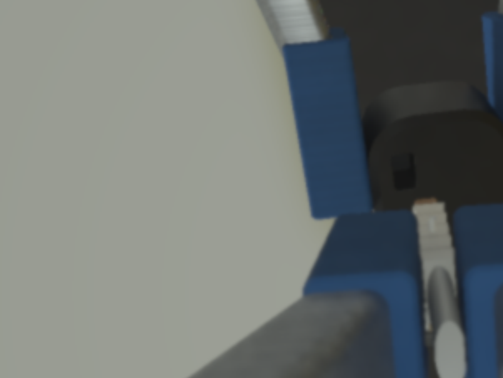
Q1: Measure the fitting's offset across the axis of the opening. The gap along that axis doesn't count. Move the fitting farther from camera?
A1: No
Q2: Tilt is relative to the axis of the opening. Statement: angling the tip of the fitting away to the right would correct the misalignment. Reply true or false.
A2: false
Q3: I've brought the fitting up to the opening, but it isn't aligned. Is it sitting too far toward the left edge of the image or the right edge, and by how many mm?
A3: The right edge, 1 mm
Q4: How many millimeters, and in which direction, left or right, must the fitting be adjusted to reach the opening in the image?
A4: 1 mm, left
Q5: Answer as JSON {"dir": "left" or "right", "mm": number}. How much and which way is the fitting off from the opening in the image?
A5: {"dir": "right", "mm": 1}
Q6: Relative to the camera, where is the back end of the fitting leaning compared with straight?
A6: Toward the camera
